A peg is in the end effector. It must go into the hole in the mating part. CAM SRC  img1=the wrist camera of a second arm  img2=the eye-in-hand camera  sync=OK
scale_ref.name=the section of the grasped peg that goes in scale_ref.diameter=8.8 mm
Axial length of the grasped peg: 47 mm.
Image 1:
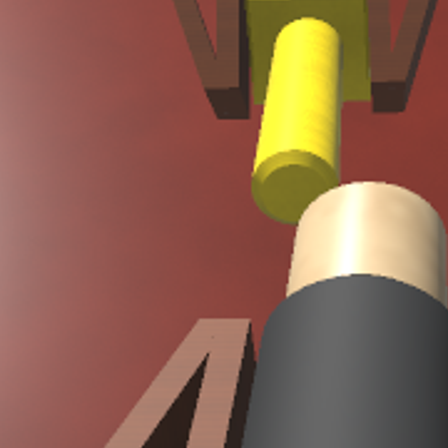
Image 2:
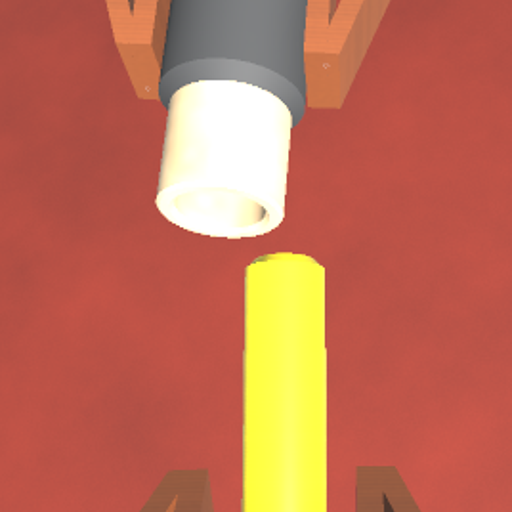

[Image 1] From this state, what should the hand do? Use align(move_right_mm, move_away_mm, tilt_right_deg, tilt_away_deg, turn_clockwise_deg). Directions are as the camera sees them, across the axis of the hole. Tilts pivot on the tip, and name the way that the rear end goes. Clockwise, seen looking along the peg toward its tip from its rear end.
align(8.1, -0.2, 2, -8, 0)
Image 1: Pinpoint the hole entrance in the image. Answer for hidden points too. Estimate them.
x=371, y=238
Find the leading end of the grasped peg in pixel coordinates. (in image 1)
x=294, y=193
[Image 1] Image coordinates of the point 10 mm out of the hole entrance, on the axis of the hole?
x=376, y=176
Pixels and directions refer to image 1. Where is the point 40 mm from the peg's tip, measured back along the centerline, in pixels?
x=310, y=39
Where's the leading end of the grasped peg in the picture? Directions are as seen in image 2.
x=285, y=261
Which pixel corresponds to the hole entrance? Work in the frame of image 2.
x=219, y=213
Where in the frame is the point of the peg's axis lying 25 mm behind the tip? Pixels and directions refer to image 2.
x=284, y=489
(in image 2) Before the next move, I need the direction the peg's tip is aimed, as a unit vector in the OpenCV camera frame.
[-0.01, -0.98, 0.19]
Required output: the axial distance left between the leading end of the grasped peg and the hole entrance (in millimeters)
5.9 mm
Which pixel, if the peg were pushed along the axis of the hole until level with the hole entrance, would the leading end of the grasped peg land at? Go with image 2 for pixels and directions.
x=289, y=213
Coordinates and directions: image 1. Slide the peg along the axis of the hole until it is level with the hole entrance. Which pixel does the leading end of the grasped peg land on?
x=288, y=231
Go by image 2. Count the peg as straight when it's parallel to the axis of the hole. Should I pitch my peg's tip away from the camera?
Yes.
